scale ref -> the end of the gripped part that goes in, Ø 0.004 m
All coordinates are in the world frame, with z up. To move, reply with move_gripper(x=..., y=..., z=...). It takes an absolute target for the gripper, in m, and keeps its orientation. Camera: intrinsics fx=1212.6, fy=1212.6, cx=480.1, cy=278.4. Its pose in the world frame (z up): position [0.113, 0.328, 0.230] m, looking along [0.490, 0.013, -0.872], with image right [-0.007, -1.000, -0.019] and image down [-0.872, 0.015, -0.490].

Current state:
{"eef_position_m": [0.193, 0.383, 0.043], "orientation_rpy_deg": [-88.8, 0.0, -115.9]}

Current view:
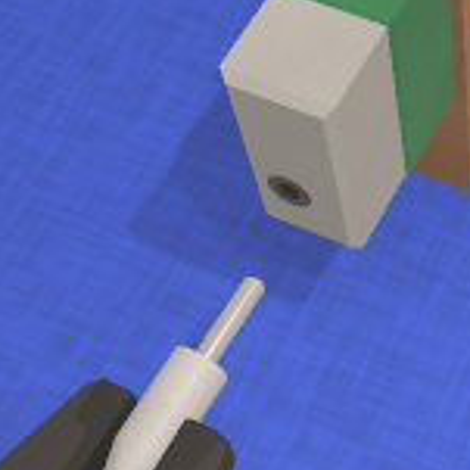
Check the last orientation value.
[-88.8, 0.0, -115.9]

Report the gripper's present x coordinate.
0.193 m

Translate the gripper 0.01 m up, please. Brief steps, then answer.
Now at [0.193, 0.383, 0.043]
Move by [0.000, 0.000, 0.010]
x: 0.193 + 0.000 = 0.193
y: 0.383 + 0.000 = 0.383
z: 0.043 + 0.010 = 0.053
=> move_gripper(x=0.193, y=0.383, z=0.053)
